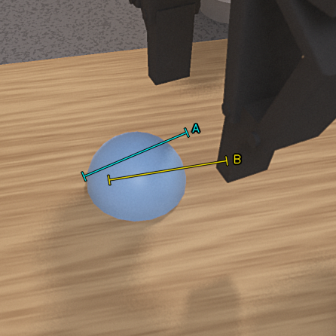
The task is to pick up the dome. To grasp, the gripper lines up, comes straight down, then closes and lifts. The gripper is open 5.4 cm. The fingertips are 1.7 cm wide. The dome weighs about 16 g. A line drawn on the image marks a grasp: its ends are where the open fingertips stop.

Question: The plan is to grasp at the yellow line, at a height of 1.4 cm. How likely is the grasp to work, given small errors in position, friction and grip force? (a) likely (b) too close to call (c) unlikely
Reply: c
